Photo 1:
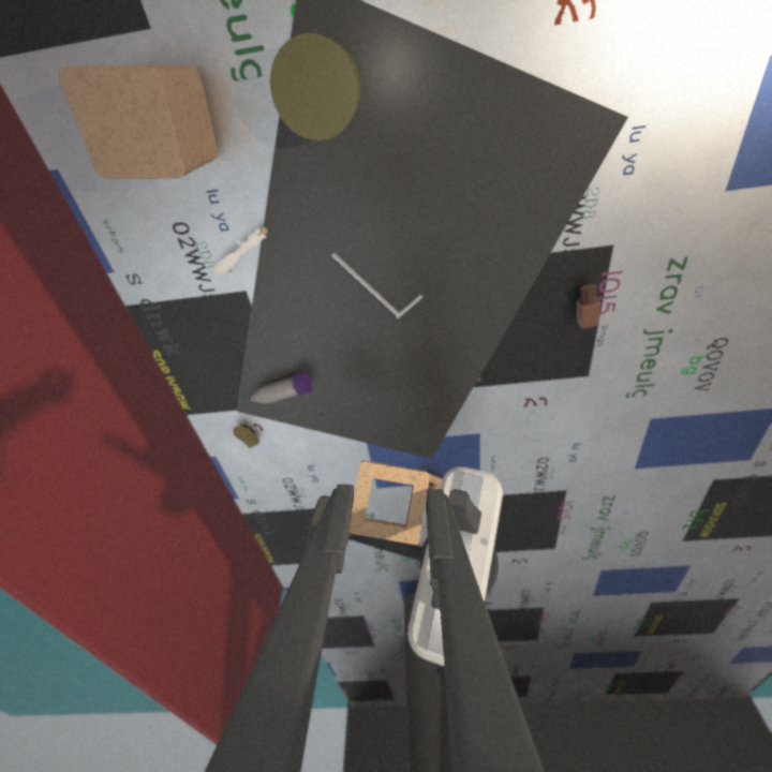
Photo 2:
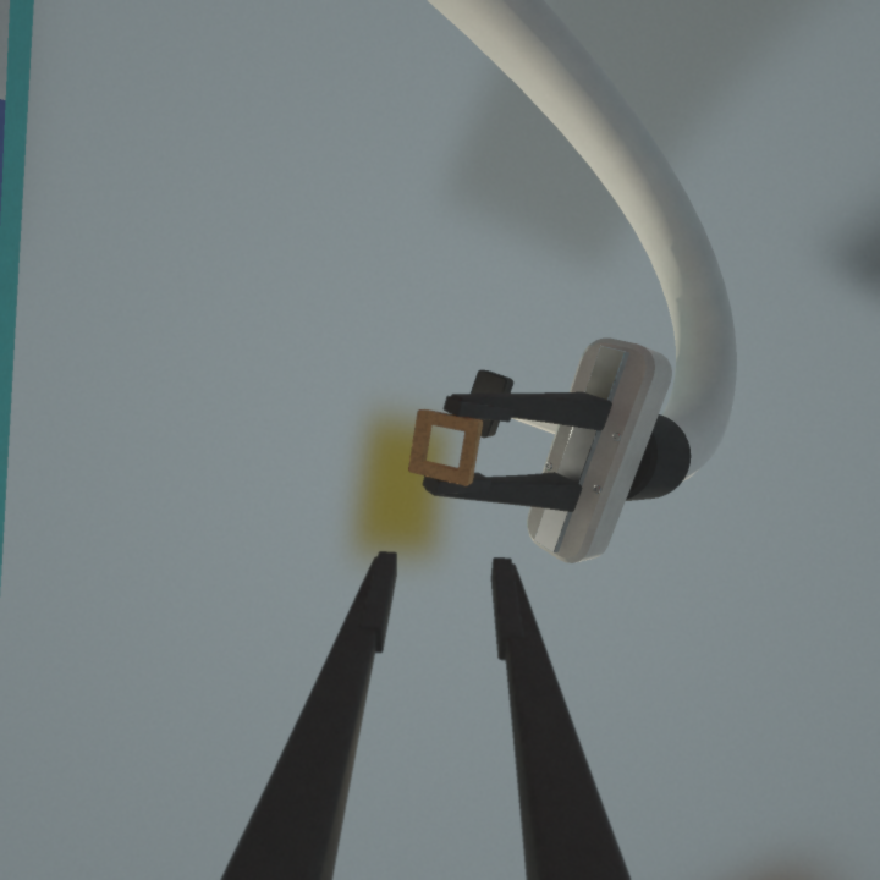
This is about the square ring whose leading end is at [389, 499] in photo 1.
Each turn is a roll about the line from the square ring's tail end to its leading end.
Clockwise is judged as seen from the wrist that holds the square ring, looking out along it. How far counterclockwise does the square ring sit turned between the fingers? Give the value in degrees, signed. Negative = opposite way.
-7
